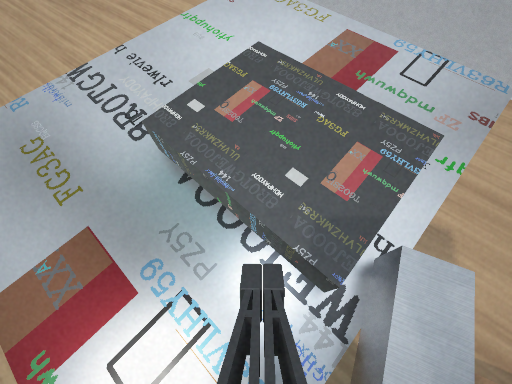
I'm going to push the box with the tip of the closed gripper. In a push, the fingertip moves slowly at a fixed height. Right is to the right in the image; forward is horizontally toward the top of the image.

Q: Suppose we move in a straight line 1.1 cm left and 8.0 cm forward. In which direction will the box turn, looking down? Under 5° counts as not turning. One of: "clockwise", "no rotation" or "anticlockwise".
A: clockwise

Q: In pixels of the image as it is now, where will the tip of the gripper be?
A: (244, 146)

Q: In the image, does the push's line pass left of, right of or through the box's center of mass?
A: Left of it

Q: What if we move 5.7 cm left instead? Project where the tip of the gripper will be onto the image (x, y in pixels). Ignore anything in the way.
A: (143, 280)

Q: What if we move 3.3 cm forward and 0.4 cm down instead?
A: (262, 217)

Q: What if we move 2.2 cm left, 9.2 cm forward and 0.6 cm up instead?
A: (226, 125)
